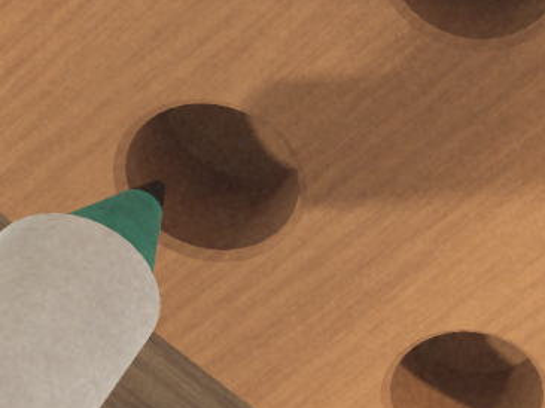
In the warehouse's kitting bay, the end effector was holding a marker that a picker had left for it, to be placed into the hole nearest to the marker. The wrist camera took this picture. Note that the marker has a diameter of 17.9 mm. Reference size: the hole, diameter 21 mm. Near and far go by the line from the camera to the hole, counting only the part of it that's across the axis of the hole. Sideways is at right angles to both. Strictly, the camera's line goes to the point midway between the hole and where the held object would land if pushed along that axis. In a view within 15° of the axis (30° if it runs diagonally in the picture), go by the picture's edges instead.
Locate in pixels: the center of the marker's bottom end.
(157, 186)
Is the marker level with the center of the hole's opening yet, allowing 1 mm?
no
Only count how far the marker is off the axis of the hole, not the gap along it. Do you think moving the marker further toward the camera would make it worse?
Yes
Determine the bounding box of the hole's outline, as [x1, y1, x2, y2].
[122, 107, 297, 254]
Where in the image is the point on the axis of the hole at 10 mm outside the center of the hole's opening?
(190, 223)
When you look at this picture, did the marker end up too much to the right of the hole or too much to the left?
left
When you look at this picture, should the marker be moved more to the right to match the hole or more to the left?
right
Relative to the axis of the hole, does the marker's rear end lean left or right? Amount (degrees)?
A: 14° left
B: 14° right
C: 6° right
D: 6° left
D
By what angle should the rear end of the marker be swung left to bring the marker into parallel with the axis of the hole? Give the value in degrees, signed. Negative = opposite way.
-6
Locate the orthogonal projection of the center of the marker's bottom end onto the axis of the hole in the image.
(193, 218)
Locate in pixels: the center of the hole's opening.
(210, 183)
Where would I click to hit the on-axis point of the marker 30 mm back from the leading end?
(46, 320)
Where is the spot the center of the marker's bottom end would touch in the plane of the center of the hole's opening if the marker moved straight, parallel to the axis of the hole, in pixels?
(177, 152)
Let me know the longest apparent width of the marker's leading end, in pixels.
16 px
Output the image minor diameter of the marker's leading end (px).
13 px
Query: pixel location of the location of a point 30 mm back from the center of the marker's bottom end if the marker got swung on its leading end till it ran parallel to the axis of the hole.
(77, 331)
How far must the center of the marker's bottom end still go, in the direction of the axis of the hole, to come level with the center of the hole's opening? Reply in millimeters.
9 mm
